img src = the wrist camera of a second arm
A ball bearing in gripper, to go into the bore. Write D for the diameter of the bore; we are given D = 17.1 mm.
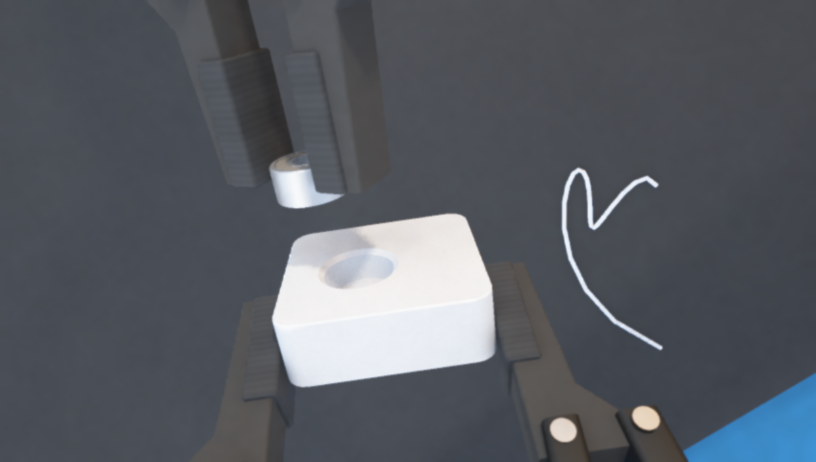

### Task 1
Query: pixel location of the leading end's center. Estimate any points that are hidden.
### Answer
(314, 192)

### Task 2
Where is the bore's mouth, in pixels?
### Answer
(358, 267)

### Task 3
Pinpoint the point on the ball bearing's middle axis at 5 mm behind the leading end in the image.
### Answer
(309, 172)

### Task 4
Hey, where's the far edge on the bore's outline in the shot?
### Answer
(354, 252)

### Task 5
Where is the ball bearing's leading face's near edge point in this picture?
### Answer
(315, 205)

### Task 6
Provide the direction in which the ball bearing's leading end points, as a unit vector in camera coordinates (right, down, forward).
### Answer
[0.15, 0.90, 0.42]

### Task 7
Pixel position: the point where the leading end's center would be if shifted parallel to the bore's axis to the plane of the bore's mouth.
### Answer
(330, 270)

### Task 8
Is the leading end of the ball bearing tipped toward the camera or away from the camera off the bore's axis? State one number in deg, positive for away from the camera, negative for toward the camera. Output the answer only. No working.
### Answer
-1

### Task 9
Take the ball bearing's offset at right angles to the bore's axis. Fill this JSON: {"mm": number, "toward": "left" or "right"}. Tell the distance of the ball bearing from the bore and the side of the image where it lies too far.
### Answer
{"mm": 6.5, "toward": "left"}

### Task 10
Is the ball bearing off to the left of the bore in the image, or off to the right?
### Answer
It's off to the left.

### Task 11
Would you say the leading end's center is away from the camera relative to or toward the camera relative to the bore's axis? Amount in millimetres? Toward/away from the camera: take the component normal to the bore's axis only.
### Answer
1.5 mm away
